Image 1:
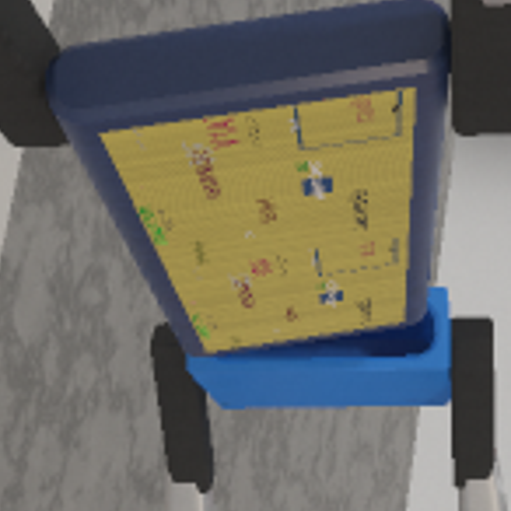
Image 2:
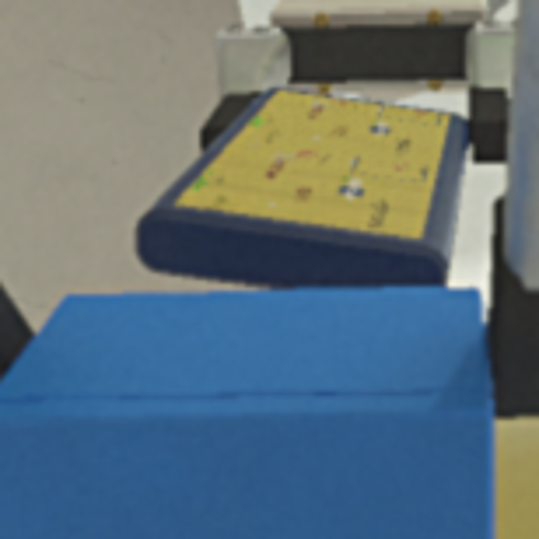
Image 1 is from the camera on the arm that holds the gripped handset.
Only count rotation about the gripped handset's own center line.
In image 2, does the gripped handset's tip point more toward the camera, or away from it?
Toward
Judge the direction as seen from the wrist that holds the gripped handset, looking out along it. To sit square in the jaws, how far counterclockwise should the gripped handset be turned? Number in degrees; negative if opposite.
-9
